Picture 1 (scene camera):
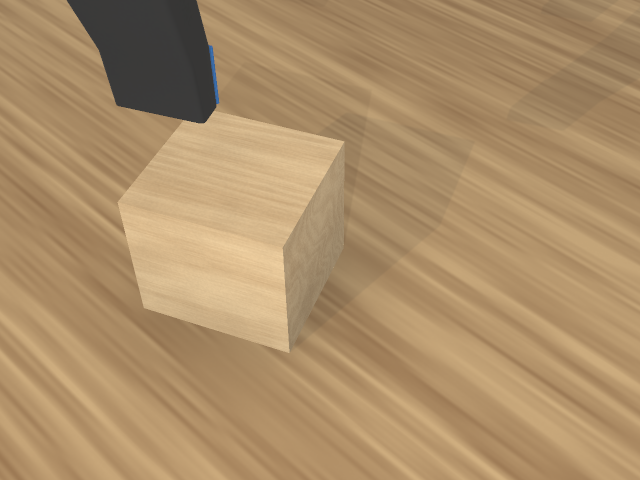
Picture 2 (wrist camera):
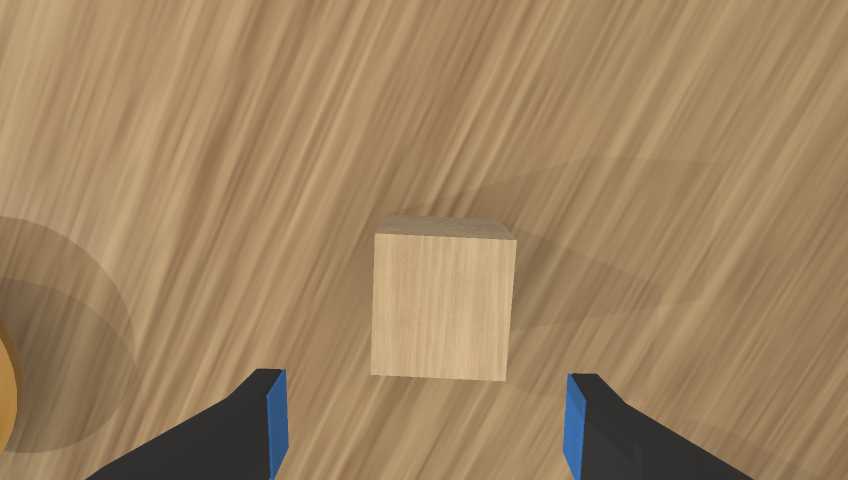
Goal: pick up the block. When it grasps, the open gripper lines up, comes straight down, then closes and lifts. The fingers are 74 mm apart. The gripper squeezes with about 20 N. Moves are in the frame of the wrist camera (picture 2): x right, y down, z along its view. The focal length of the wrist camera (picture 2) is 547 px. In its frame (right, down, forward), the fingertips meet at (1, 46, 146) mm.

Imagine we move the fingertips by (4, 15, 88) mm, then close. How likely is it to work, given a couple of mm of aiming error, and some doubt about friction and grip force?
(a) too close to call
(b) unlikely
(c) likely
b

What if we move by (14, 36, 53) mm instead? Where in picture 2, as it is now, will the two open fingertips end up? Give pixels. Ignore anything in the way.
(361, 461) and (565, 464)

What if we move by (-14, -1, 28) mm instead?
(263, 379) and (497, 383)

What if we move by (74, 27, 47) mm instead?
(529, 445) and (739, 448)
